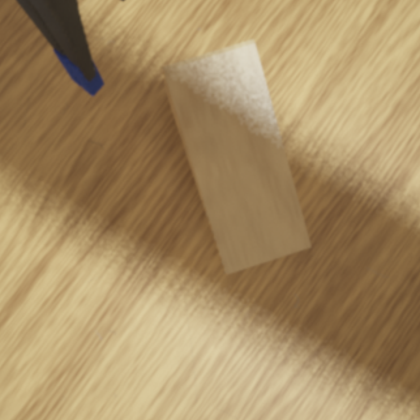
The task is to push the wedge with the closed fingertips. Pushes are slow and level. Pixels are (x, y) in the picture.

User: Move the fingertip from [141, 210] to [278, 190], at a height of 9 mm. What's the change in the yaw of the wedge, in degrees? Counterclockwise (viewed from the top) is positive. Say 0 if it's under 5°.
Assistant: 41
